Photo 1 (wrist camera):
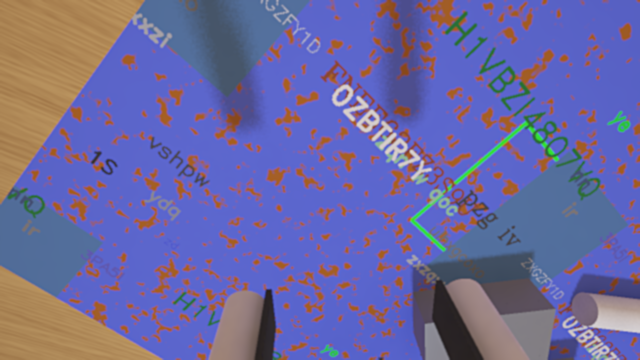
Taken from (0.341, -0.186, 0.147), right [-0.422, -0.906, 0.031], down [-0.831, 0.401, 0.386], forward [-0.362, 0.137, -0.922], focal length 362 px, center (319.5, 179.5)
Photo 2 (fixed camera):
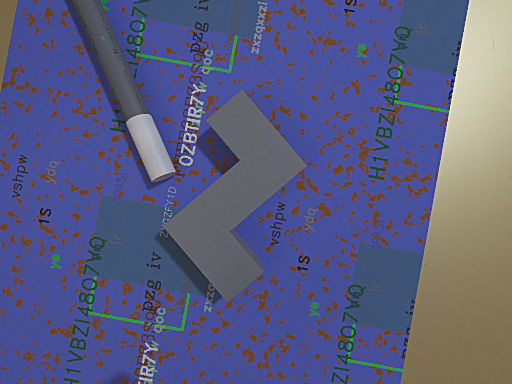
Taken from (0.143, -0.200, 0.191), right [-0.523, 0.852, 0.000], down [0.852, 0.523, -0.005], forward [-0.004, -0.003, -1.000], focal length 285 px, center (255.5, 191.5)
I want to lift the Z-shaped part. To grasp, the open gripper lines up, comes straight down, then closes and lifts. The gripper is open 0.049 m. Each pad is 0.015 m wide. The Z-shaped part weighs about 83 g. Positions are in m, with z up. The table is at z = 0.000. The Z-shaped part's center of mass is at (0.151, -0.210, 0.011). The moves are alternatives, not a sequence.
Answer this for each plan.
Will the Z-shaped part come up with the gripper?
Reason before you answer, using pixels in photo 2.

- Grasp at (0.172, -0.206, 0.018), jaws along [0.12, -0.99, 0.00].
Open fingertips: (186, 212) and (260, 246)
Their height above the table: 0.018 m
Way in: a finger hits the Z-shaped part at (177, 223).
Answer: No

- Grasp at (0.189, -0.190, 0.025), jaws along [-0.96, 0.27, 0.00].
Open fingertips: (198, 299) and (260, 241)
Their height above the table: 0.025 m
Way in: clear.
Between the pads: nothing. They close 0.003 m short of it.
Answer: No

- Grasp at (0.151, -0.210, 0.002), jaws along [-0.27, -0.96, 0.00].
Open fingertips: (212, 169) and (262, 223)
Their height above the table: 0.002 m
Way in: clear.
The fingers overlap it by 0.019 m from their tips.
Width at the pads: 0.028 m
Once gripped, the pads press on it head-on.
Weight: about 83 g
Center of mass: (236, 195), 0.001 m horizontally from the middle of where it's gripped
The pads can hold that.
Answer: Yes
